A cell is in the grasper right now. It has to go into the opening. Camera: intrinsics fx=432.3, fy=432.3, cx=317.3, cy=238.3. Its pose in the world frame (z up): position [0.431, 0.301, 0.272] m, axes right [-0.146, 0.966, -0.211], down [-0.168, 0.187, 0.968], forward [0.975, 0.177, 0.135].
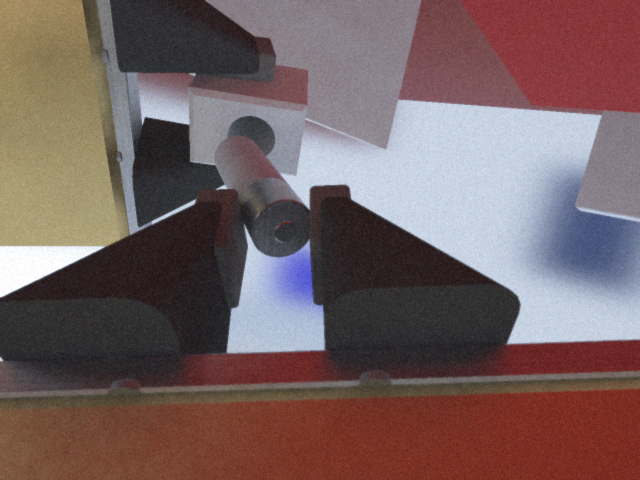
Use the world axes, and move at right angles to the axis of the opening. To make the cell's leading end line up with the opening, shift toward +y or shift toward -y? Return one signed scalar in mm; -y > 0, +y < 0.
-3.0

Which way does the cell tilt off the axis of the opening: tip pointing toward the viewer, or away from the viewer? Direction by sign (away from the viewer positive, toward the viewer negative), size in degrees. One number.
15

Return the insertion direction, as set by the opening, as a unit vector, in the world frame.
[0.86, 0.00, -0.51]

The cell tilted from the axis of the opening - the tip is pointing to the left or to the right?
left

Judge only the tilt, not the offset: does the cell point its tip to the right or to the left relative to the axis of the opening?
left

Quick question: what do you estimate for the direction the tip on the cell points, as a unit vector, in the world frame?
[0.92, -0.28, -0.27]

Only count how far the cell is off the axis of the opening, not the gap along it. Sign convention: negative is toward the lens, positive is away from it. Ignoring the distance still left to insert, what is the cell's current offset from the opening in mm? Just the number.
3.2

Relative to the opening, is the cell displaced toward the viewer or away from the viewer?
Away from the viewer
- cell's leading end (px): (237, 157)
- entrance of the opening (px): (251, 138)
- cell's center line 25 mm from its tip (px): (256, 187)
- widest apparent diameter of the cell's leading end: 46 px
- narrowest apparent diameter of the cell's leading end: 44 px
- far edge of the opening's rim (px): (246, 158)
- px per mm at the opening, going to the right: 3.2
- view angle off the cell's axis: 21°
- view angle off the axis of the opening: 28°
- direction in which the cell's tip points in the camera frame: [-0.35, -0.47, 0.81]
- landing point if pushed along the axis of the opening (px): (240, 144)
